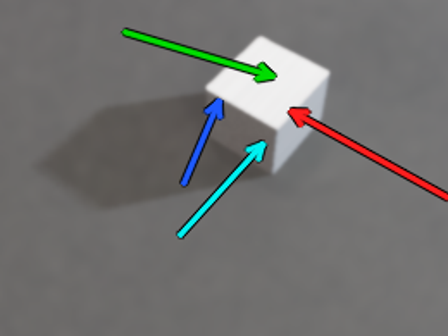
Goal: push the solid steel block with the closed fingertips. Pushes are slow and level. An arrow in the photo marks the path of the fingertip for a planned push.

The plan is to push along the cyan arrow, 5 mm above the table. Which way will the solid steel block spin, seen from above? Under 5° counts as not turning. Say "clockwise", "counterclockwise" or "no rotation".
counterclockwise
